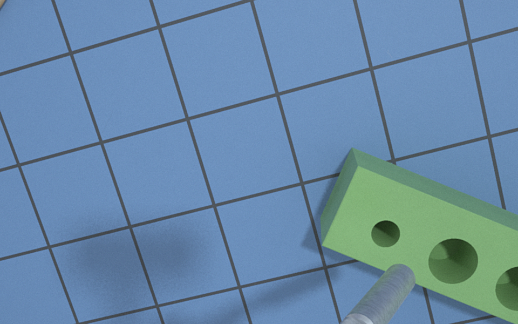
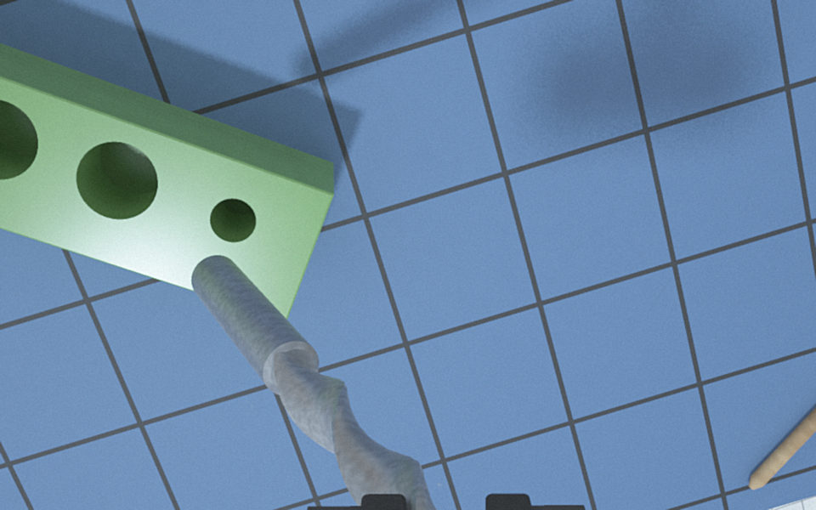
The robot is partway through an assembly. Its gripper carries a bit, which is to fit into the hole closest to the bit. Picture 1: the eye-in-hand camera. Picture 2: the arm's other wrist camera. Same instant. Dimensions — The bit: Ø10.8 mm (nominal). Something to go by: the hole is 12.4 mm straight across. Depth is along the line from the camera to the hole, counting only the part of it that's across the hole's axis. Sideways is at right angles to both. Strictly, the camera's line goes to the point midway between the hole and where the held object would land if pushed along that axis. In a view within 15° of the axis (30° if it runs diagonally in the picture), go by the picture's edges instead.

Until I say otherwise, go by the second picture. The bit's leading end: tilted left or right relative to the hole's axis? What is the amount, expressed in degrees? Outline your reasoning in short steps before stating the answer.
Leading end at [213, 276]
50 mm back along its center line: [293, 370]
If it were straight, that would be at [181, 370]
The difference has a component of 106.6 px right
At about 5.68 px/mm, that's 106.6 / 5.68 = 18.8 mm
Its tail end leans asin(18.8 / 50) = 22° that way, so its leading end points left
Answer: Left, 22°
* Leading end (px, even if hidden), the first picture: [401, 277]
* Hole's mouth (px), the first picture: [385, 233]
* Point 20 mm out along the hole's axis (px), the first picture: [391, 251]
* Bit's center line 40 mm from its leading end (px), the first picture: [368, 319]
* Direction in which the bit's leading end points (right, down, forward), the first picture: [0.46, -0.15, 0.88]
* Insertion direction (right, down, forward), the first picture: [0.08, -0.23, 0.97]
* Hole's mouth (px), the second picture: [233, 220]
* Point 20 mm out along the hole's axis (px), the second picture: [225, 242]
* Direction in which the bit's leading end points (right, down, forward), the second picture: [-0.45, -0.32, 0.83]
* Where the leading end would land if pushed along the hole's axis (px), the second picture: [232, 220]
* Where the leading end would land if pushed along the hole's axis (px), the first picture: [385, 234]
